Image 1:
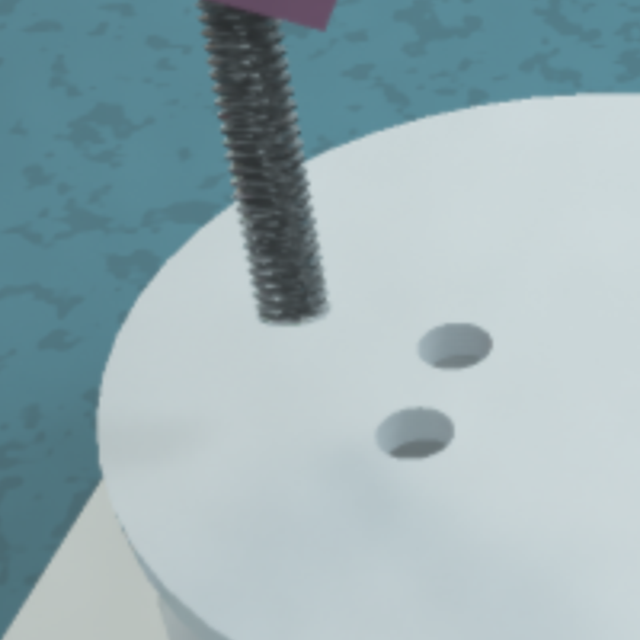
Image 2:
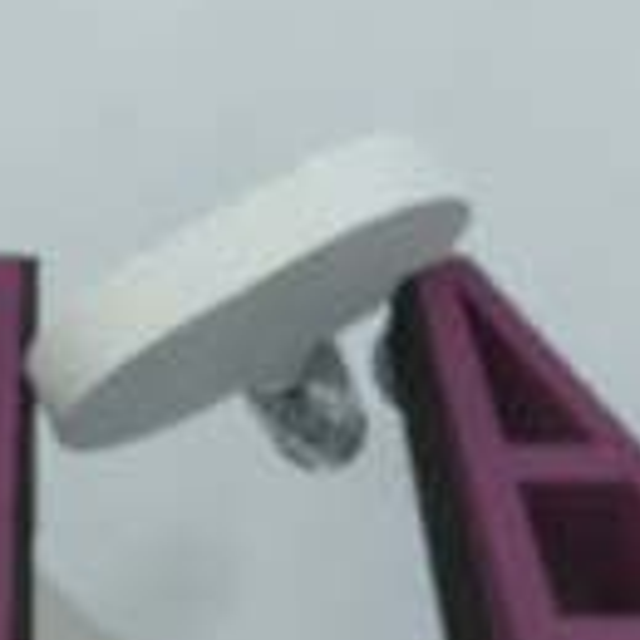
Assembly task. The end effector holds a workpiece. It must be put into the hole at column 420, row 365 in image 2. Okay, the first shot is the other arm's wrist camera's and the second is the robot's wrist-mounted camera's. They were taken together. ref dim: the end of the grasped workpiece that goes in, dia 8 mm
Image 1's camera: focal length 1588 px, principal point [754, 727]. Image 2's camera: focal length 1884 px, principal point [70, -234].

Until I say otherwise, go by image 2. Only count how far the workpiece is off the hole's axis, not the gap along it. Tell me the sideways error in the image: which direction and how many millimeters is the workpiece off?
Left, 10.9 mm
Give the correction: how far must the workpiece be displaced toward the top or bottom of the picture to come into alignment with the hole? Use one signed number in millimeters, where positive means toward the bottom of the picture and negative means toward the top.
-4.3 mm
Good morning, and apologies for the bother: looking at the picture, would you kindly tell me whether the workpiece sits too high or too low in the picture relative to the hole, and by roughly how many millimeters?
Too low, by 4.3 mm
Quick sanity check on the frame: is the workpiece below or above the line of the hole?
Below
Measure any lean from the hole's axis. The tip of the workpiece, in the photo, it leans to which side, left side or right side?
right
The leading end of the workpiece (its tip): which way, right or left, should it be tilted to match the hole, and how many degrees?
Left, 12°
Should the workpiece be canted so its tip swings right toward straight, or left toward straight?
Left
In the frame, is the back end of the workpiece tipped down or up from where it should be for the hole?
up
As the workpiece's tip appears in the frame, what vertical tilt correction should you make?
Tip tilted up
